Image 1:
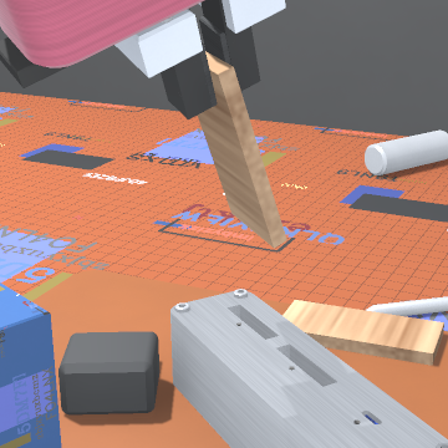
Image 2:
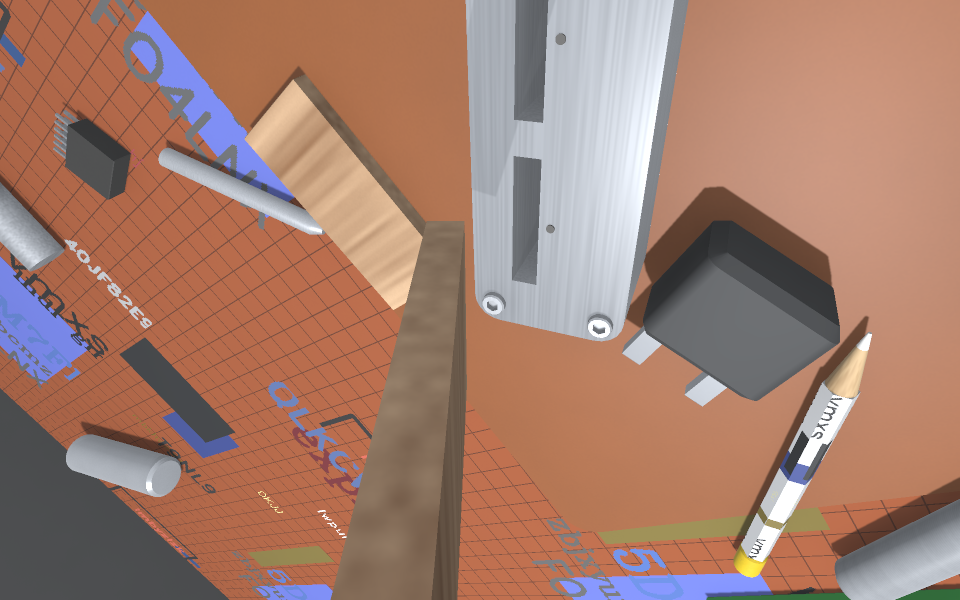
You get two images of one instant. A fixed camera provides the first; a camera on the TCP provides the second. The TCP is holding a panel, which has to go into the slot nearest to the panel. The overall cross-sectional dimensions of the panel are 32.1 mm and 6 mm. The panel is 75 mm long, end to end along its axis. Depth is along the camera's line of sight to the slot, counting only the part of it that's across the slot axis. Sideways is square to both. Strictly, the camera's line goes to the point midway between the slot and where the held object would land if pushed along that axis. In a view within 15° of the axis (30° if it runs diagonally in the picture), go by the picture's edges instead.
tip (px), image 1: (258, 226)
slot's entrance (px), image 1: (252, 321)
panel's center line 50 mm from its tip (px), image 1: (223, 119)
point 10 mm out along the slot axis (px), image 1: (252, 298)
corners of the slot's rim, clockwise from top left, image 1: (226, 307), (239, 304), (279, 335), (265, 339)
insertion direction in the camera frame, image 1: [0.00, 0.95, 0.30]
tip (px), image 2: (448, 309)
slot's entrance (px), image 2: (525, 224)
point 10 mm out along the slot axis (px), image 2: (511, 244)
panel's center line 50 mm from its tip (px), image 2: (419, 561)
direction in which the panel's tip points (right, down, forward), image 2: [0.01, -0.47, 0.88]
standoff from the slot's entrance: 43 mm
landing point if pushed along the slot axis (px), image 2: (525, 204)
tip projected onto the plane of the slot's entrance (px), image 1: (258, 326)
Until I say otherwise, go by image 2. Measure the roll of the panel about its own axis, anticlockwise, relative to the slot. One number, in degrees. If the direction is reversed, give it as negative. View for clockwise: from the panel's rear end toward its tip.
0
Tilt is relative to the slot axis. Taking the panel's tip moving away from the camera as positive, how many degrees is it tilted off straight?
18°
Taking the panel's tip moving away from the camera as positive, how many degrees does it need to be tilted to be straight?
-18°
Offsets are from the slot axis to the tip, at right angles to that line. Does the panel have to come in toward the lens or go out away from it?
out
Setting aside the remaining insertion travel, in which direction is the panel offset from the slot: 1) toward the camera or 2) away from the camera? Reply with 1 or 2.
1
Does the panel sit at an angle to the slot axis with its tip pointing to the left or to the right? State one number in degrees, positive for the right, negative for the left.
-14
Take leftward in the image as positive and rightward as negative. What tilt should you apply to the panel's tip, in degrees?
-14°
